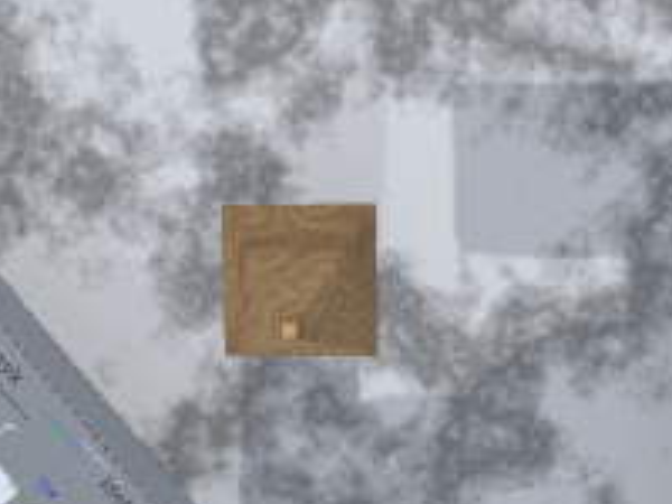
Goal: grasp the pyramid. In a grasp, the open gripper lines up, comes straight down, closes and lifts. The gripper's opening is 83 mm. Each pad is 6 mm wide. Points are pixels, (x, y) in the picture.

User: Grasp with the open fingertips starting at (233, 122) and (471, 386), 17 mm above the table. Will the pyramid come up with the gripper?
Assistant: No.
